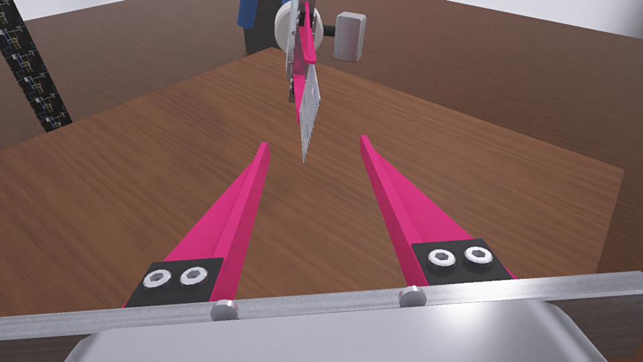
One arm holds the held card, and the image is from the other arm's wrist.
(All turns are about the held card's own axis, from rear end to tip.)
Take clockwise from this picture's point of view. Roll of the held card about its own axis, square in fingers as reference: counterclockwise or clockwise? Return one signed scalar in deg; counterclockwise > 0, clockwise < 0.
-5.0
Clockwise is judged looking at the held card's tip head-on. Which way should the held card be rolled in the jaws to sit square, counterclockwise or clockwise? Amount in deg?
5.0° counterclockwise
